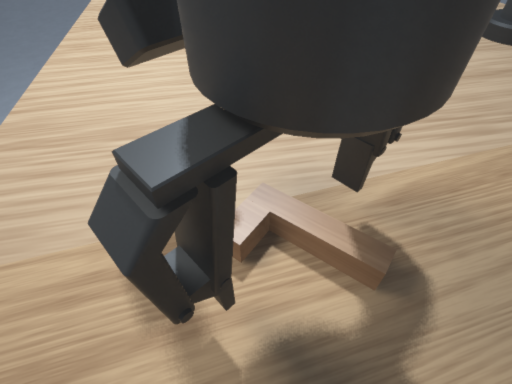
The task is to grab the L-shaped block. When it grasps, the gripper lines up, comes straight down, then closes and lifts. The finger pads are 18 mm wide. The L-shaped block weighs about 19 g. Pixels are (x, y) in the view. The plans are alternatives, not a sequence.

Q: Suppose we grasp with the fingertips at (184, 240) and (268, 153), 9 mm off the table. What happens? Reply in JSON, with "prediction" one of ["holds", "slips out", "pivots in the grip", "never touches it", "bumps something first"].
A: {"prediction": "never touches it"}

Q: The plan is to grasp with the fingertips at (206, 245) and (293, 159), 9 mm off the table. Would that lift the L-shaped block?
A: Yes.

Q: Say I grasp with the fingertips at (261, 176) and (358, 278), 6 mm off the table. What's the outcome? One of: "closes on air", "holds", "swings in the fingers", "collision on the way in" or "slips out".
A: collision on the way in

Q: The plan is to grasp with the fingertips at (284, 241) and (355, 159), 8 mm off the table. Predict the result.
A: It's held firmly, and lifts cleanly.

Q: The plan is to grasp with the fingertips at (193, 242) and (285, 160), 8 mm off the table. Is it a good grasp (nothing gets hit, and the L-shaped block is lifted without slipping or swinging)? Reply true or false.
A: false

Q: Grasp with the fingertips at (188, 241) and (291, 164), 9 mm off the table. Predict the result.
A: It slips out as the fingers close.

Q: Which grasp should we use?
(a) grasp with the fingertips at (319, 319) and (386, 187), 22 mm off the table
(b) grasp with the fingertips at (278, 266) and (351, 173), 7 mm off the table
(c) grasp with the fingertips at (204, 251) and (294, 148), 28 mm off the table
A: (b)

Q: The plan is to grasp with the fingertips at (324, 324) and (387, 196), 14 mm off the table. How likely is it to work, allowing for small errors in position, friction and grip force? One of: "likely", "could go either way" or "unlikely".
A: likely
